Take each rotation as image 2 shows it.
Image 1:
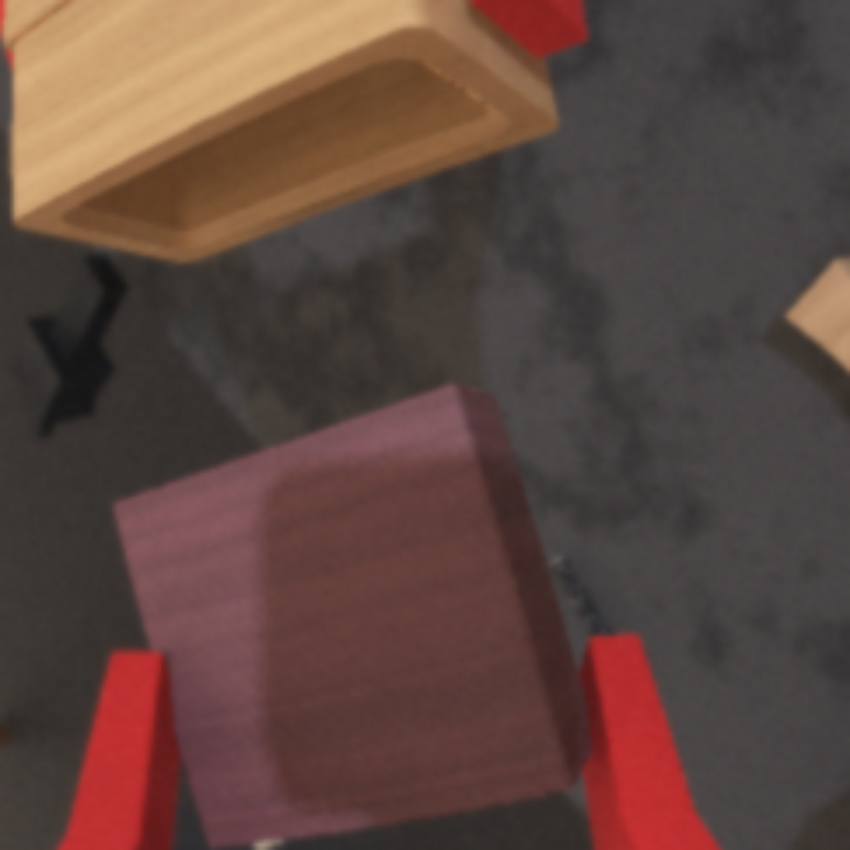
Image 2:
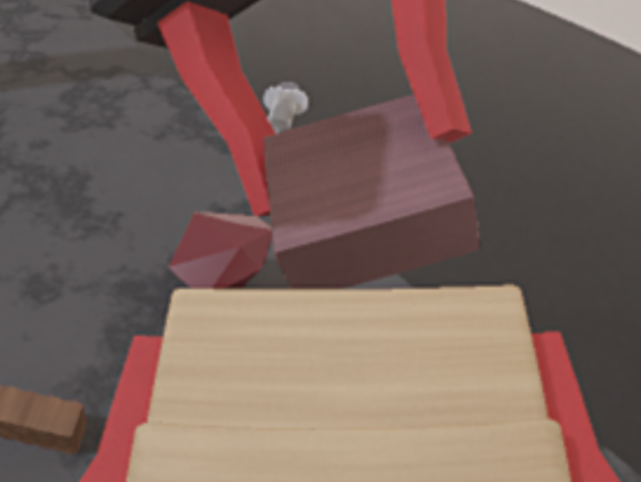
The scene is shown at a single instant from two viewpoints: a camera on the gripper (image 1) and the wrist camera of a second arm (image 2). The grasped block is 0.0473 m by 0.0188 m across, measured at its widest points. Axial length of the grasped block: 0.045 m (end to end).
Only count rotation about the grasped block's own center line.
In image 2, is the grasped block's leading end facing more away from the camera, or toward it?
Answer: Toward

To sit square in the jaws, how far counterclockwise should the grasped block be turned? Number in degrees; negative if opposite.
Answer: 22

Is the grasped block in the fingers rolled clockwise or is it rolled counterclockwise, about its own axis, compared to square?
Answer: Clockwise
